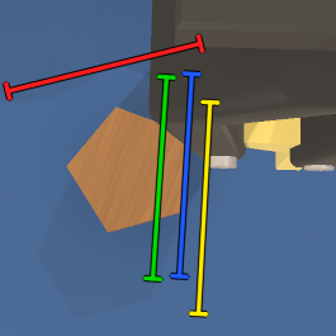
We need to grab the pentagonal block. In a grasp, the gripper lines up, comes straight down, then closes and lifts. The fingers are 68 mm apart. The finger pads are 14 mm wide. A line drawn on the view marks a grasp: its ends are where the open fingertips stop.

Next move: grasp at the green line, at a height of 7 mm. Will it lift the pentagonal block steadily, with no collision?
Yes
